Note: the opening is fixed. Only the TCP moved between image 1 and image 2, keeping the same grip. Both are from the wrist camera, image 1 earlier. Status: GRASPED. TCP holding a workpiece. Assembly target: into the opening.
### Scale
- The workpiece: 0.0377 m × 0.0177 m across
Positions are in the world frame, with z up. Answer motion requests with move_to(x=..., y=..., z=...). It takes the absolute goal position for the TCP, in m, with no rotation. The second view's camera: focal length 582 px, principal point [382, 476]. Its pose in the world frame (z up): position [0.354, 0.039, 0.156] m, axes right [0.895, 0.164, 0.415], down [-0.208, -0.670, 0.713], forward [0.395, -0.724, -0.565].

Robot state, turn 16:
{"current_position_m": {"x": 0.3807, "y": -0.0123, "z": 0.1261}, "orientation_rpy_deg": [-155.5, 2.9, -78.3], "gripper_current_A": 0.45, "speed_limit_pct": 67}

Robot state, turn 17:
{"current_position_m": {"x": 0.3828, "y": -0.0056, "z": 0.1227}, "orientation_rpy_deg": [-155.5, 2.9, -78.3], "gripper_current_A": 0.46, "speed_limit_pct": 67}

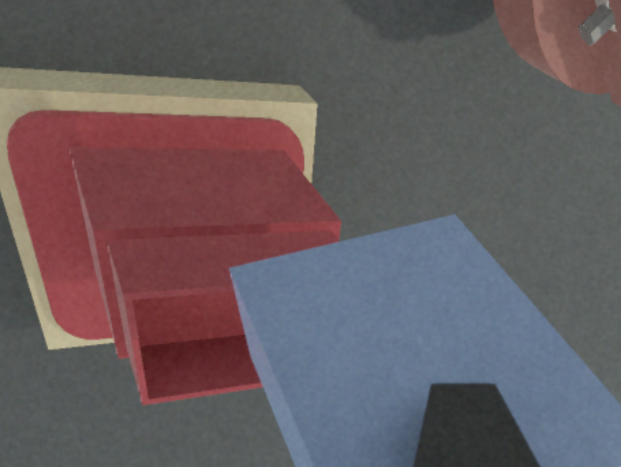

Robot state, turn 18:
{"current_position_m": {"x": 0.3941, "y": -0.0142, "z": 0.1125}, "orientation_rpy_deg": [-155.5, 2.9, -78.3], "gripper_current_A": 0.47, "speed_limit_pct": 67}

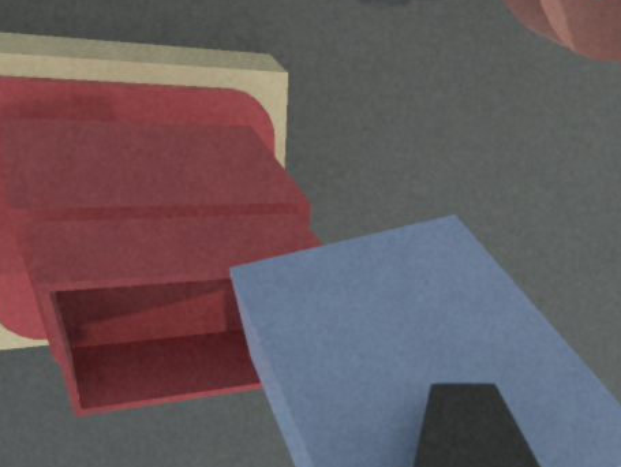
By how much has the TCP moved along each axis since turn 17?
{"x": 0.0113, "y": -0.0086, "z": -0.0102}
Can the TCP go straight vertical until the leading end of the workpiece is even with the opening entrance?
move_to(x=0.3941, y=-0.0142, z=0.1100)
